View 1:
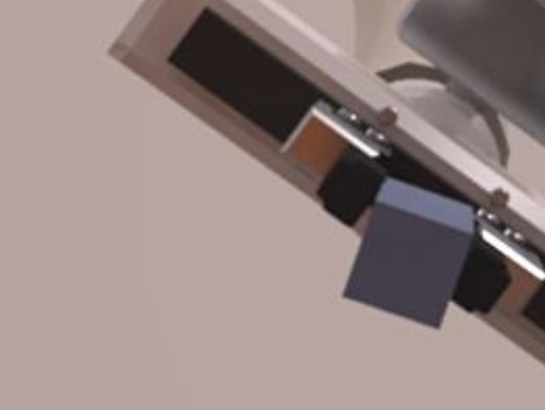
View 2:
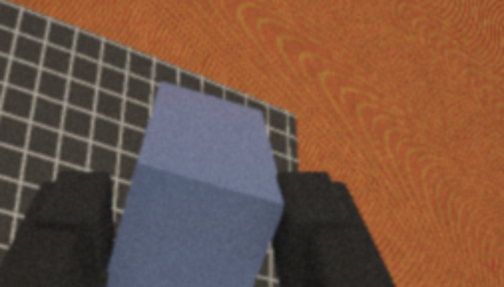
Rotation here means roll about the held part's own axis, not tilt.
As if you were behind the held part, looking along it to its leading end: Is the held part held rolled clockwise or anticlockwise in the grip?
Clockwise

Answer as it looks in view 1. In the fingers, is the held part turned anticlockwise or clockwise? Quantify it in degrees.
Anticlockwise, 16.8 degrees

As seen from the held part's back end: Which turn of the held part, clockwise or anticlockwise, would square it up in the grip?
Anticlockwise

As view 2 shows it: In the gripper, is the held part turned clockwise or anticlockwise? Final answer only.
Clockwise
